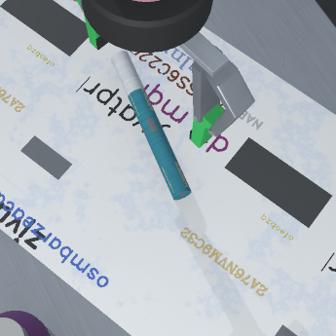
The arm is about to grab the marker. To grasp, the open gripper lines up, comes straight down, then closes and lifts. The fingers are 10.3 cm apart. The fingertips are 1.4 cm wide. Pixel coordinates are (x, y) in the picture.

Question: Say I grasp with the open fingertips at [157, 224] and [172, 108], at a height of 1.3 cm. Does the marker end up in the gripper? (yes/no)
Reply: no
